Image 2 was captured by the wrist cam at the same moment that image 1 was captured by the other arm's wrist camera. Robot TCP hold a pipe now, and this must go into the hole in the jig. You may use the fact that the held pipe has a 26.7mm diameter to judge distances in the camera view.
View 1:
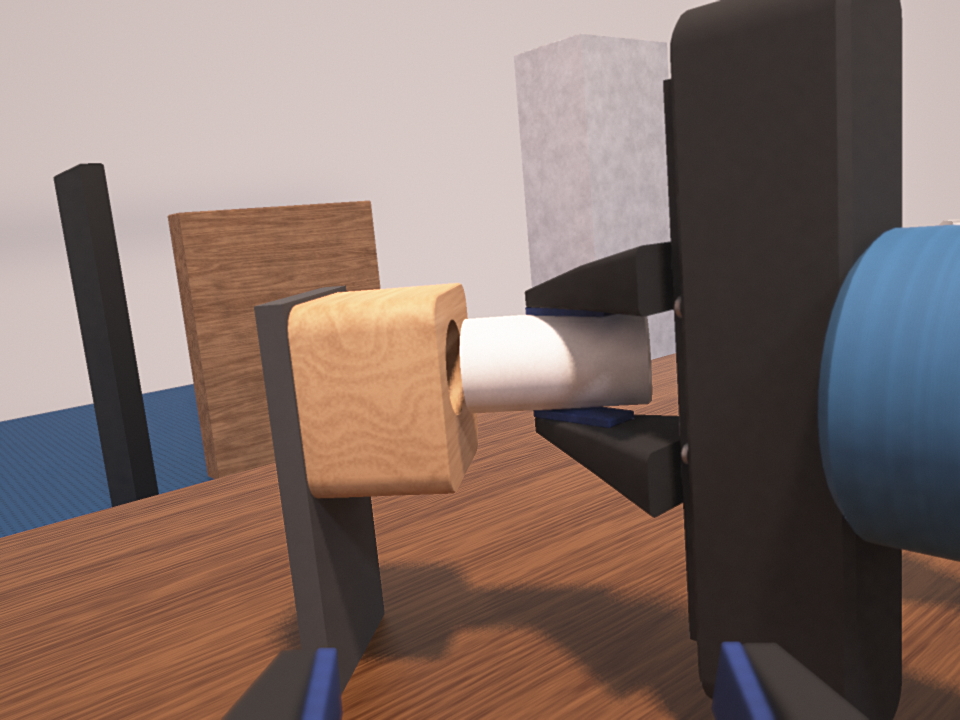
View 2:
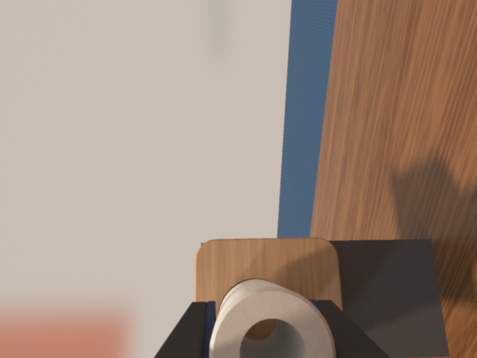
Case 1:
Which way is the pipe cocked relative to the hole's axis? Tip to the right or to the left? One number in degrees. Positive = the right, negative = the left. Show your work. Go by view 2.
Tip at (256, 319)
30 mm back along its center line: (264, 335)
If it were straight, that would be at (264, 335)
The difference has a component of 0.0 px to the left
At about 3.77 px/mm, that's 0.0 / 3.77 = 0.0 mm
Its rear end leans asin(0.0 / 30) = 0° that way
Answer: 0
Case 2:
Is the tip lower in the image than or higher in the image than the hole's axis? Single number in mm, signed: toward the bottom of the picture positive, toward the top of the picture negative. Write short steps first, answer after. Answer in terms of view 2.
Tip at (256, 319), hole at (256, 317)
Gap along the axis ≈ 3.9 mm
Pushed straight in, it lands at (256, 317)
Its miss has a component of 0.1 px toward the bottom of the picture
Scale that way ≈ 2.96 px/mm
Offset = 0.1 / 2.96 = 0.0 mm
Answer: 0.0
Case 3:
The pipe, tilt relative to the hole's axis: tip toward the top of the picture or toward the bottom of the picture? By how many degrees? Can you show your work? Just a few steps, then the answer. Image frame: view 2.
Tip at (256, 319)
30 mm back along its center line: (264, 335)
If it were straight, that would be at (264, 335)
The difference has a component of 0.0 px toward the bottom of the picture
At about 4.09 px/mm, that's 0.0 / 4.09 = 0.0 mm
Its rear end leans asin(0.0 / 30) = 0° that way
Answer: 0 deg
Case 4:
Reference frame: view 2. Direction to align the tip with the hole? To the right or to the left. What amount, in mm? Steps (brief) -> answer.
Tip at (256, 319), hole at (256, 317)
Gap along the axis ≈ 3.9 mm
Pushed straight in, it lands at (256, 317)
Its miss has a component of 0.0 px to the right
Scale that way ≈ 2.76 px/mm
Offset = 0.0 / 2.76 = 0.0 mm
Answer: 0.0 mm
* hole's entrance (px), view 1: (455, 367)
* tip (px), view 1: (469, 366)
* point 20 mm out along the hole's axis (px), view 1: (525, 362)
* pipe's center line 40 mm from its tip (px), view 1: (612, 357)
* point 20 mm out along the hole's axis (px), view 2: (260, 326)
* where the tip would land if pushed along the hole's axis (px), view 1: (455, 367)
